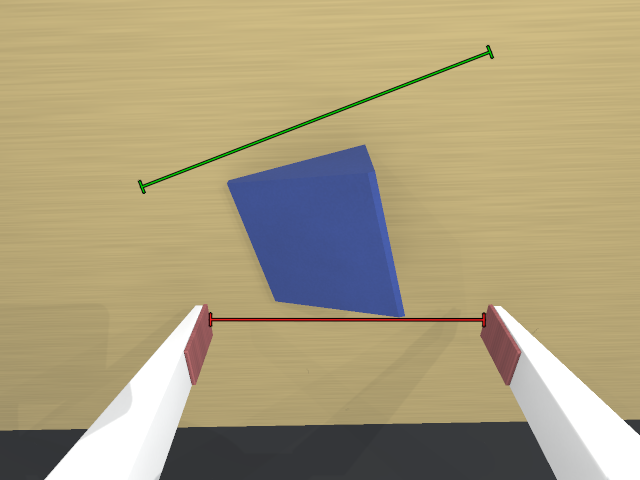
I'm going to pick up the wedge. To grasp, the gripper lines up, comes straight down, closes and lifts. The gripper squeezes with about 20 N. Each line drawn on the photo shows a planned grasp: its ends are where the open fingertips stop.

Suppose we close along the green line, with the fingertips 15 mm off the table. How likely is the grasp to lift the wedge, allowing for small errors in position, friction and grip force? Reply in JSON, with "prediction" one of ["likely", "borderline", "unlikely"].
{"prediction": "unlikely"}
